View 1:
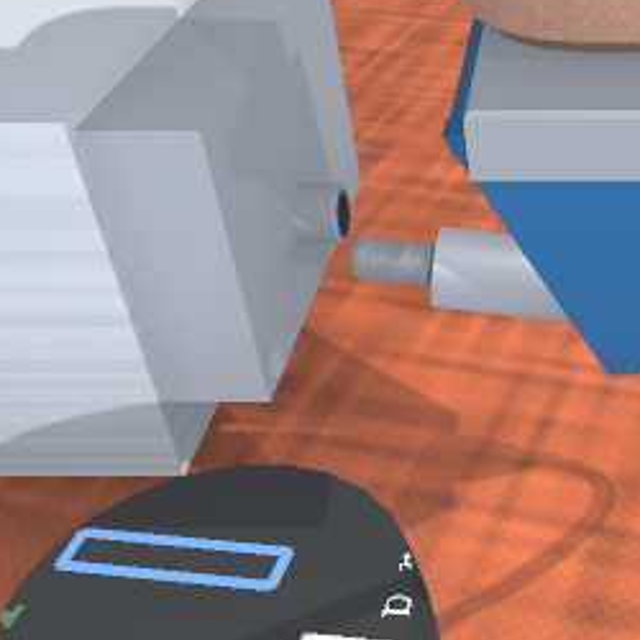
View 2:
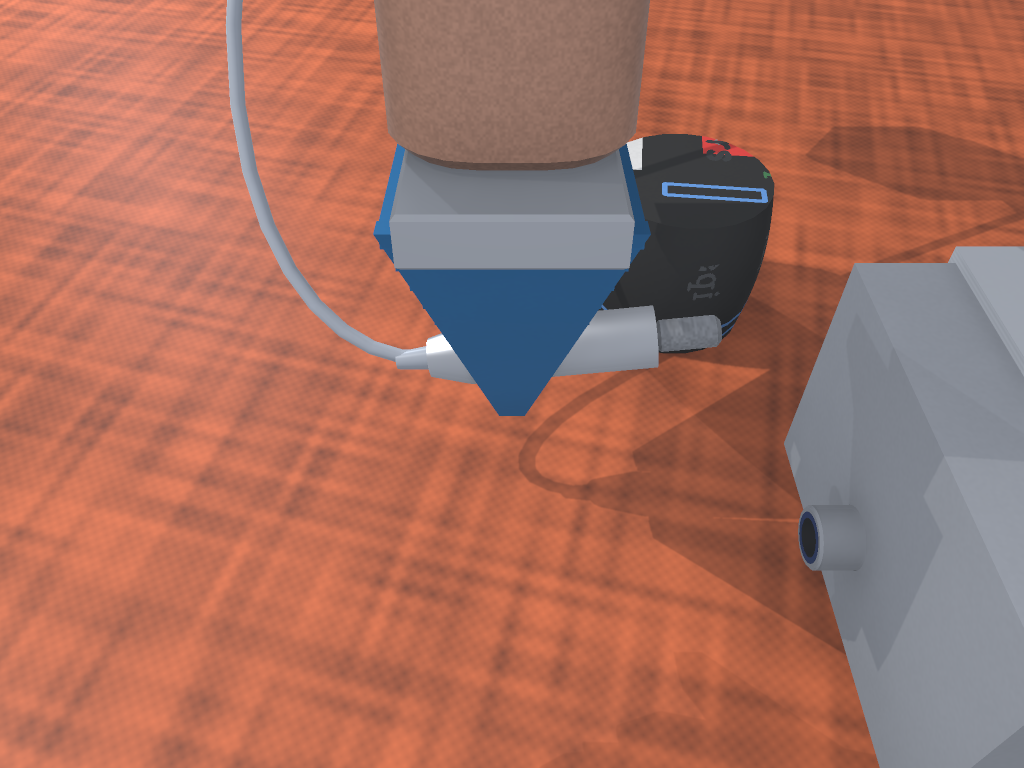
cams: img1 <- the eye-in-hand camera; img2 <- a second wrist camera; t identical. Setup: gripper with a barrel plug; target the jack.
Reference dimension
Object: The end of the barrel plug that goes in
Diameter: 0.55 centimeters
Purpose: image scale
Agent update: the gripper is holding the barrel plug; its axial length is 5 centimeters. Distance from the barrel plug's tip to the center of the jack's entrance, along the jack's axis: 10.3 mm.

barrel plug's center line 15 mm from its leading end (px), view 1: (467, 269)
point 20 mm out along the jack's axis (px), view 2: (679, 537)
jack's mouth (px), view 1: (343, 214)

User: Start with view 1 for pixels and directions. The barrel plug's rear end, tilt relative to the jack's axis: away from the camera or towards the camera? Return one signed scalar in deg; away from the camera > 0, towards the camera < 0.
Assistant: +4

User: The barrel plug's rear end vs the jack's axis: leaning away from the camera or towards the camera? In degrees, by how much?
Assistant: 4 deg away
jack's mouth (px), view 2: (808, 537)

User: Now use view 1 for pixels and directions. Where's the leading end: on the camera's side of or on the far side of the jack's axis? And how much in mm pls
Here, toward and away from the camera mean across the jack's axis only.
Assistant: 34.9 mm to the camera's side
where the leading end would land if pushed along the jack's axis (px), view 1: (274, 256)
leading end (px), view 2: (719, 330)
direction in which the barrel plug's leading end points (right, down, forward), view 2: [0.99, -0.09, -0.10]

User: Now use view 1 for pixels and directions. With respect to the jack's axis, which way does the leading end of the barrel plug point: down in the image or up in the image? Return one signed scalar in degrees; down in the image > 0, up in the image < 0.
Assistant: -7

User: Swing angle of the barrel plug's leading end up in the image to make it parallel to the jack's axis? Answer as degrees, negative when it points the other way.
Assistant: -7
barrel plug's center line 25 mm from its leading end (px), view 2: (573, 344)
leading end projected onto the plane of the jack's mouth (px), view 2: (780, 330)
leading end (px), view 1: (352, 256)
